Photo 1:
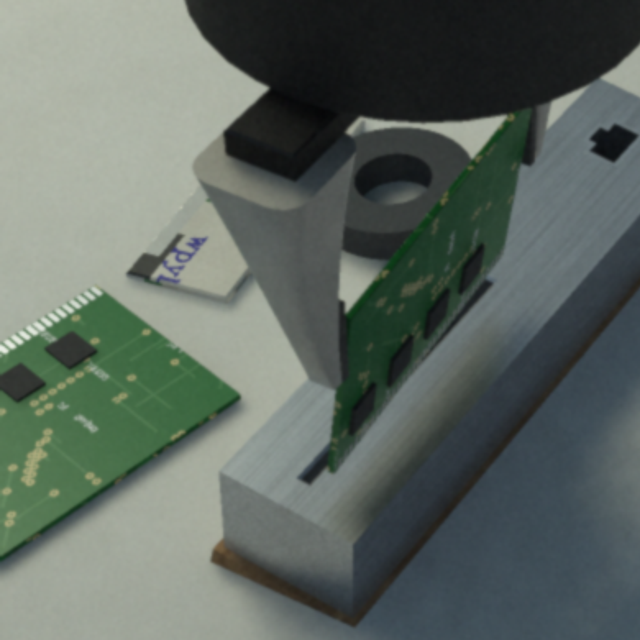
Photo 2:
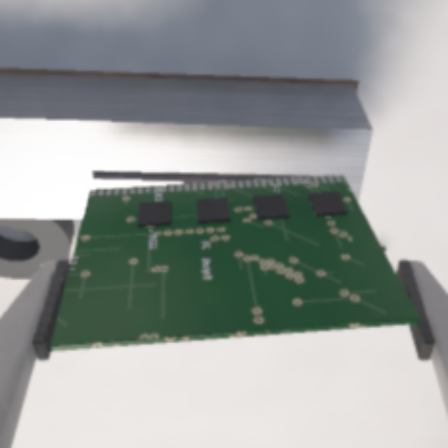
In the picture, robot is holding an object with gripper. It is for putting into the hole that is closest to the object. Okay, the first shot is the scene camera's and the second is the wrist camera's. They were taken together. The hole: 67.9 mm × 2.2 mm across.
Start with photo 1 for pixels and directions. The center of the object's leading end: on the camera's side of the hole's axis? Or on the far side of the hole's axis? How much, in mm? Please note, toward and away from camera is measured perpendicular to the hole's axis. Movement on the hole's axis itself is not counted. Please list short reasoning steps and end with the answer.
Photo 1: leading end at (419, 358), hole at (402, 374)
Photo 2: leading end at (218, 183), hole at (216, 178)
Let g be the gap along the axis, d the offset away from photo 1's camera, and s the offset to the right in photo 1
s ≈ 3.4 mm
In photo 1 it looks 3.4 mm out along the axis: 0.64 g + 0.77 d = 3.4
In photo 2 it looks 0.5 mm across the axis (right is positive): -0.87 d - 0.5 s = 0.5
Solving: g = 8.4 mm, d = -2.5 mm
So: camera's side, 2.5 mm

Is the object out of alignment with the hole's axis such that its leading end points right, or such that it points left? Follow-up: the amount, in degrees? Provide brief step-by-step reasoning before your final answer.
Leading end at (419, 358)
50 mm back along its center line: (441, 214)
If it were straight, that would be at (424, 193)
The difference has a component of 17.2 px right
At about 5.23 px/mm, that's 17.2 / 5.23 = 3.3 mm
Its rear end leans asin(3.3 / 50) = 4° that way, so its leading end points left
So: left, 4°

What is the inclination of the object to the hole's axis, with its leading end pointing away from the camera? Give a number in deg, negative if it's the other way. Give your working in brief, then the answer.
Leading end at (419, 358)
50 mm back along its center line: (441, 214)
If it were straight, that would be at (424, 193)
The difference has a component of 19.4 px towards the camera
At about 3.69 px/mm, that's 19.4 / 3.69 = 5.3 mm
Its rear end leans asin(5.3 / 50) = 6° that way, so its leading end points away from the camera
So: 6

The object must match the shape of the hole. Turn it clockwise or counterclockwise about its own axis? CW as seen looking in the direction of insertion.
clockwise
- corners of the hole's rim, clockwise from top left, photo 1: (484, 278), (492, 283), (311, 480), (302, 475)
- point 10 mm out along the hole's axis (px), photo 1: (402, 344)
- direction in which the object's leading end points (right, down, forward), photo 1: [-0.24, 0.60, 0.77]
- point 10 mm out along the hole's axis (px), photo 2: (216, 200)
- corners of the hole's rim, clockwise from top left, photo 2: (96, 171), (334, 177), (333, 184), (96, 178)
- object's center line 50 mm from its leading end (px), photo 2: (237, 316)
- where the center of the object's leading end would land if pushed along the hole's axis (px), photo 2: (218, 165)
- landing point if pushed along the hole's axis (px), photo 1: (418, 384)

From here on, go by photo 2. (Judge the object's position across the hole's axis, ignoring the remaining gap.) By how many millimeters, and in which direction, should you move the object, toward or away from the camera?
4.3 mm away from the camera

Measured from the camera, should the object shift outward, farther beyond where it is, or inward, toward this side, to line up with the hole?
Outward

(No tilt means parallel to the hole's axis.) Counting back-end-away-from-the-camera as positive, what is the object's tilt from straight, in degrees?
-6 degrees

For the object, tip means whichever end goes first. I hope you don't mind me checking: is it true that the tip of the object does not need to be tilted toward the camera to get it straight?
No
